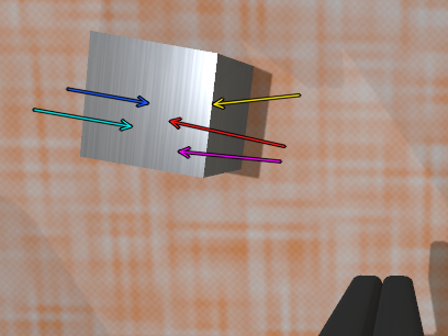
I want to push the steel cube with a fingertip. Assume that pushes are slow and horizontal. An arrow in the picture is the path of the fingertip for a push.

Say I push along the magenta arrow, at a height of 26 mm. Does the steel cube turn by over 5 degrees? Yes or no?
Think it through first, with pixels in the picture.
The push goes from [280, 161] to [179, 151].
In the picture, it goes mostly left.
The center of mass is at [174, 107]. Projected to the push's height, it's at [164, 106].
The push's line passes below the center of mass.
Pushing left, below the center of mass, turns it clockwise.
Answer: Yes
